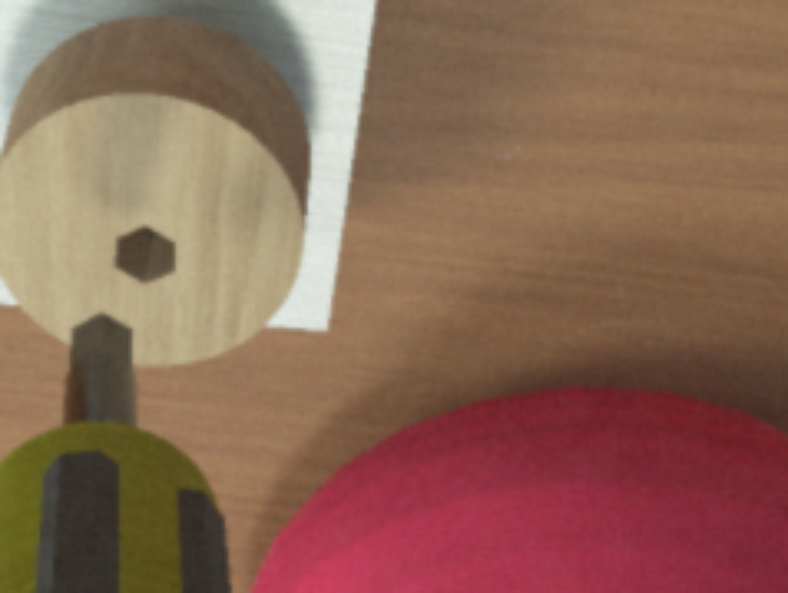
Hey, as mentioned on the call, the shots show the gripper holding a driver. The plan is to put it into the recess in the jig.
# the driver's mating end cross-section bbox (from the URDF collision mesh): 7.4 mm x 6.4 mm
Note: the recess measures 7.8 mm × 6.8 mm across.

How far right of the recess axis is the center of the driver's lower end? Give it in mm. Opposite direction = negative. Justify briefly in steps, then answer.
Tip at [101, 342], recess at [145, 255]
Gap along the axis ≈ 15.1 mm
Pushed straight in, it lands at [119, 253]
Its miss has a component of 26.1 px left
Scale that way ≈ 8.95 px/mm
Offset = 26.1 / 8.95 = 2.9 mm
So: -2.9

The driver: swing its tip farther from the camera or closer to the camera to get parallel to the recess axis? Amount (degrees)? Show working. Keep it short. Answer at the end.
If it were straight, the driver would be seen about 41° from end-on
It's seen about 25° from end-on
Its rear end leans 41 - 25 = 16° closer to the camera, so its tip points farther from the camera
So: closer, 16 degrees

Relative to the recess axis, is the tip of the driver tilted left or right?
left
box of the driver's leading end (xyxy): [75, 316, 128, 369]
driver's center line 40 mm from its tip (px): [97, 545]
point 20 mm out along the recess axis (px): [123, 376]
